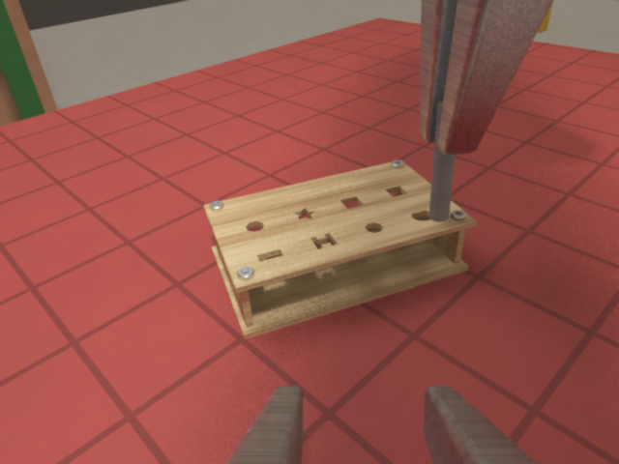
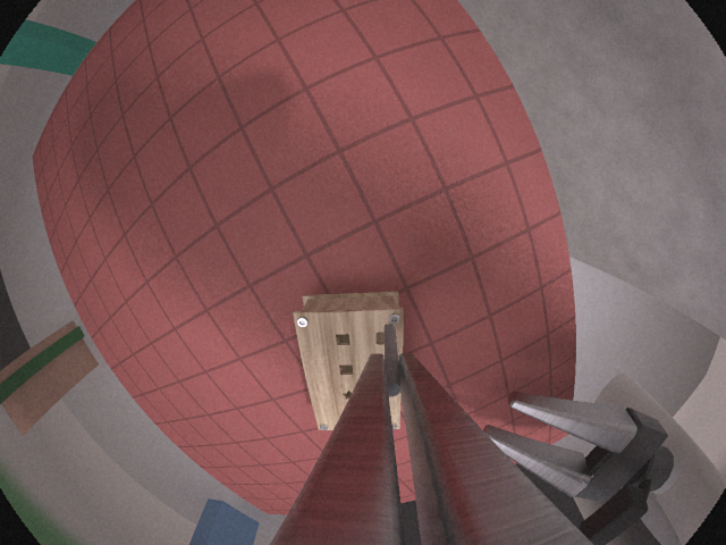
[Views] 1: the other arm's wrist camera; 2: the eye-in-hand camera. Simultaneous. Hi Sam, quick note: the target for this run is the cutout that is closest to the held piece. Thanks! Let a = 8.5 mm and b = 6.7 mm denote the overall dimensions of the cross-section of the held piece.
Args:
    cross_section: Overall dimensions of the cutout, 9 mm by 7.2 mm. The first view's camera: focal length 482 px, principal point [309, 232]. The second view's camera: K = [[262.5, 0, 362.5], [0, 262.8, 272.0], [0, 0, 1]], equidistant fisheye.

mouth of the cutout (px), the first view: [421, 215]
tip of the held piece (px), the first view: [438, 216]
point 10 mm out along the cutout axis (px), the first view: [423, 195]
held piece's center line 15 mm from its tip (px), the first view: [441, 186]
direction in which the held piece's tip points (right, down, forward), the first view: [0.07, 0.84, 0.54]
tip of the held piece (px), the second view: [388, 330]
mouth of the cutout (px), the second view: [380, 338]
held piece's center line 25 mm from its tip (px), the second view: [389, 355]
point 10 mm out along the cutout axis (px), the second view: [381, 347]
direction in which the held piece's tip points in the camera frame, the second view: [0.06, -0.31, 0.95]
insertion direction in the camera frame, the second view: [0.02, -0.30, 0.95]
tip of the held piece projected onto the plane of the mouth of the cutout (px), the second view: [388, 330]
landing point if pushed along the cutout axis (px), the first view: [438, 217]
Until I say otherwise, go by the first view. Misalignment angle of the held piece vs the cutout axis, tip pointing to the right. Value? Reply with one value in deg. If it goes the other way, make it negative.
2
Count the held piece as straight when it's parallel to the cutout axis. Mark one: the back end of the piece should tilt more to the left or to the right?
right
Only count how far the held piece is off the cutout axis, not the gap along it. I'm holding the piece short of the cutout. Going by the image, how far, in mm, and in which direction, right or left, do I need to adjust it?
7 mm, left
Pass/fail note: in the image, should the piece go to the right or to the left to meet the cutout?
To the left
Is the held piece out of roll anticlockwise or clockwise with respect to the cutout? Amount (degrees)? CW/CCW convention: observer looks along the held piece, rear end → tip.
clockwise, 2°
